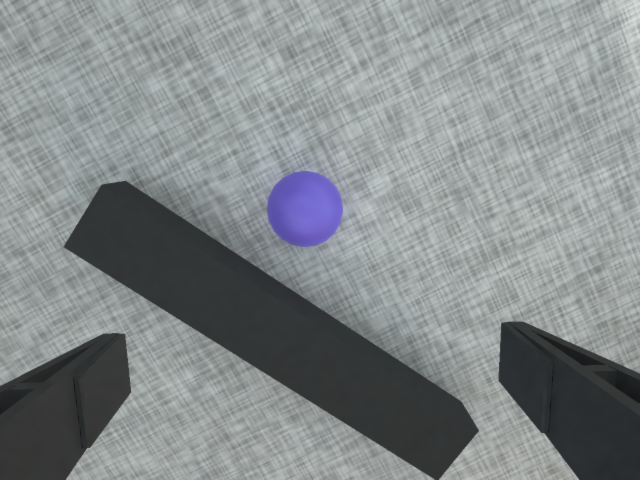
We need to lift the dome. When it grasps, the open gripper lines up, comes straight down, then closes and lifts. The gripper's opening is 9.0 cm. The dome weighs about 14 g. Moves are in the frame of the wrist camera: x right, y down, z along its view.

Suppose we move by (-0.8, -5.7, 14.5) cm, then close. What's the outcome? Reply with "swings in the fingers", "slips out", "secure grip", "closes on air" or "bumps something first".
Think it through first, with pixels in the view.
Open fingertips: (221, 190) and (385, 186)
Their height above the table: 1.4 cm
Way in: clear.
The fingers overlap it by 0.8 cm from their tips.
They meet a corner or a slope.
That's too steep for friction to hold.
Answer: slips out
